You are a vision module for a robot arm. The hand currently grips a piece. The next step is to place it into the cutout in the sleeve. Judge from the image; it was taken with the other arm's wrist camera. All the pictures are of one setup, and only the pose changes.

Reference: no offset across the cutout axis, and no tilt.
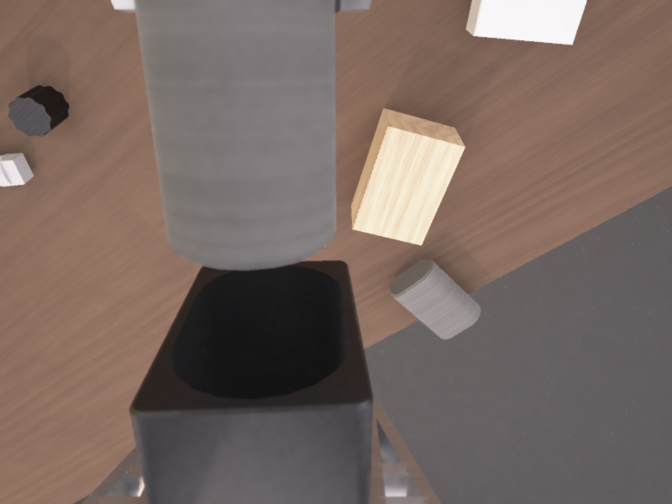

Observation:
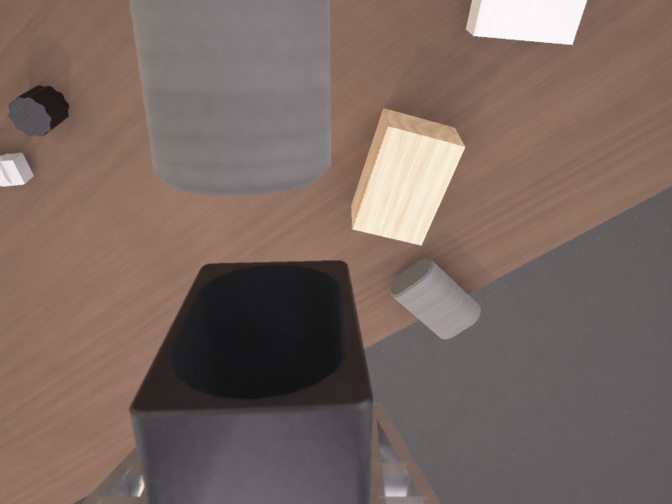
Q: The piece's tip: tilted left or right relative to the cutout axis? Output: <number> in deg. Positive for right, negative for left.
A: 0
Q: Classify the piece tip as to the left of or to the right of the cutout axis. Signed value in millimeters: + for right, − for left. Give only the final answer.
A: -0.5
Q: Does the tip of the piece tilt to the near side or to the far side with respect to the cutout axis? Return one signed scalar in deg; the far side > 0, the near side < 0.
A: 0
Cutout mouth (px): [266, 315]
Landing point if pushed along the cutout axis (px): [262, 314]

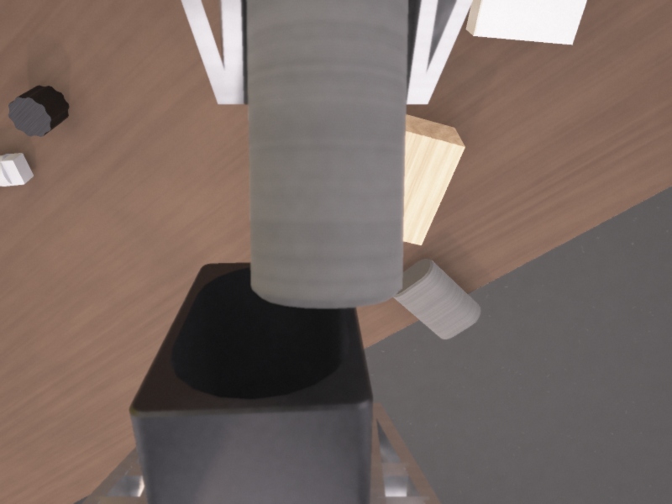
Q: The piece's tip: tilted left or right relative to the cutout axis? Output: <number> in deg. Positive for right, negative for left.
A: -2
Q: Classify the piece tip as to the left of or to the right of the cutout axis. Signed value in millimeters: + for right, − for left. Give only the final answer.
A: 8.7
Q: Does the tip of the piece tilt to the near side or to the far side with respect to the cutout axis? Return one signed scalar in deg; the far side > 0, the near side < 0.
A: -15
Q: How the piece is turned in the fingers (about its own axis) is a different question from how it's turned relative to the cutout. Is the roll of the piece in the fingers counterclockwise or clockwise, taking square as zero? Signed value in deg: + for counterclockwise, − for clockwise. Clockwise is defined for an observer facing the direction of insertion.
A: -11
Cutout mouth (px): [266, 315]
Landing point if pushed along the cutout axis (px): [325, 308]

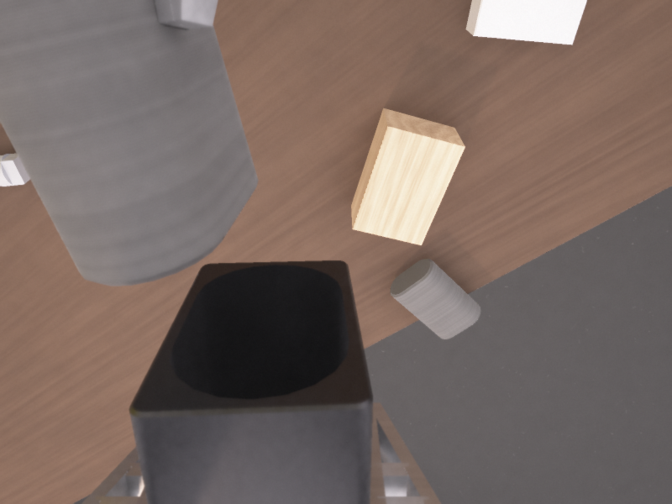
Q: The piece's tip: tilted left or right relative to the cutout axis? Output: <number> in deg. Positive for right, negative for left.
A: 12
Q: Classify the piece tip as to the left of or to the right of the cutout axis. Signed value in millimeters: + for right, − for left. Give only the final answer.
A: -10.6
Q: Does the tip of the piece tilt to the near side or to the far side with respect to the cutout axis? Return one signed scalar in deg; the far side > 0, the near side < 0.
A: 4
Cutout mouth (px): [266, 315]
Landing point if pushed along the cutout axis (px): [191, 301]

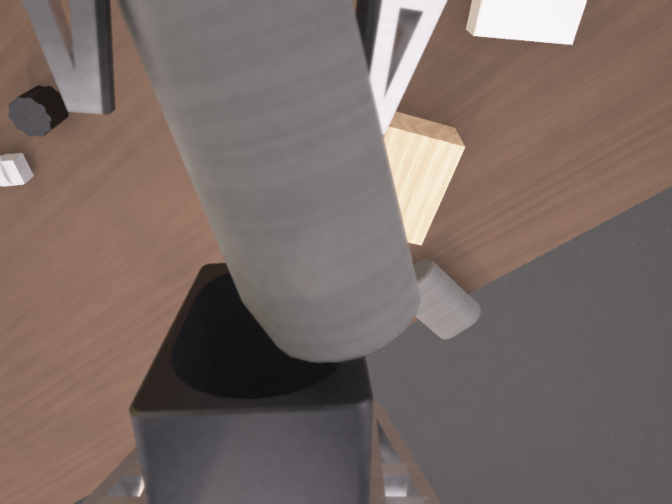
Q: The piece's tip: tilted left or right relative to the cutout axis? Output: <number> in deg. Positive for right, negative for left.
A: 15
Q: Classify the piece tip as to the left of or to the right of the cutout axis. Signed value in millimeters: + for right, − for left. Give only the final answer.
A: 8.3
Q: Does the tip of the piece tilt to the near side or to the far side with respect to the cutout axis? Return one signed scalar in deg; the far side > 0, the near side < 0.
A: 3
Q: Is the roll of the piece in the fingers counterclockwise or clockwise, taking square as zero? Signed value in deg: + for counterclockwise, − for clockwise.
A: 10
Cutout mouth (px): [266, 315]
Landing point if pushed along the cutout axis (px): [323, 315]

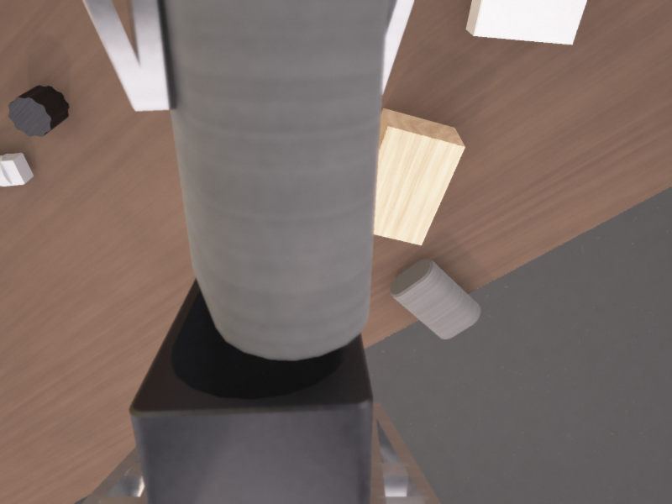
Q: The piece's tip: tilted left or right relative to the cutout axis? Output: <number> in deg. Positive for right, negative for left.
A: 0
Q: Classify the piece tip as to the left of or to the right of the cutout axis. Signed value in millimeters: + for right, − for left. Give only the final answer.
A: 1.4
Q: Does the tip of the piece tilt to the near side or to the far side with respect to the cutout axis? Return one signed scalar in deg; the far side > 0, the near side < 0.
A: 7
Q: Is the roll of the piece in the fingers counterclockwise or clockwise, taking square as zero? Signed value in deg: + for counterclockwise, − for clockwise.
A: 0
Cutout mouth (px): [266, 315]
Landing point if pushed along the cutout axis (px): [276, 316]

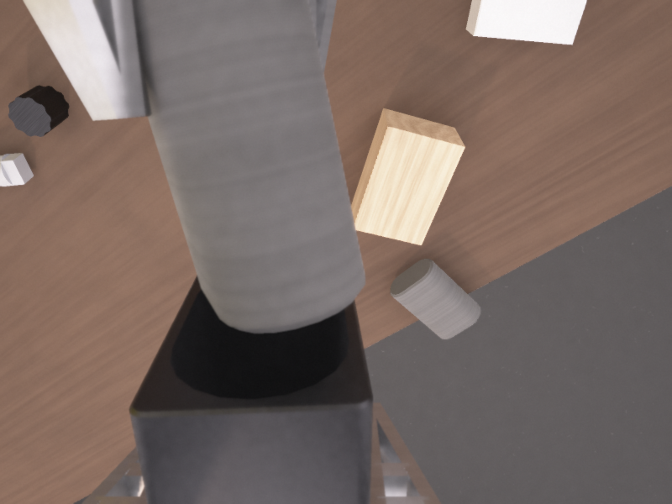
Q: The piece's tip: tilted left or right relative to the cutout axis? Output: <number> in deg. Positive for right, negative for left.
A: 11
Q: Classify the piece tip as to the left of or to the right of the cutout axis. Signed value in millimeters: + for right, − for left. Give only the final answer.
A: 1.9
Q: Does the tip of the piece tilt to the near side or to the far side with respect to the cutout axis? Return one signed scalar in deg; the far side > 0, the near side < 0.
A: -6
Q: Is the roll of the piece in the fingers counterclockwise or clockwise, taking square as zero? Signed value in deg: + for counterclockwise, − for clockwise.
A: -31
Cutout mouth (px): [266, 315]
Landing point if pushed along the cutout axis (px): [279, 309]
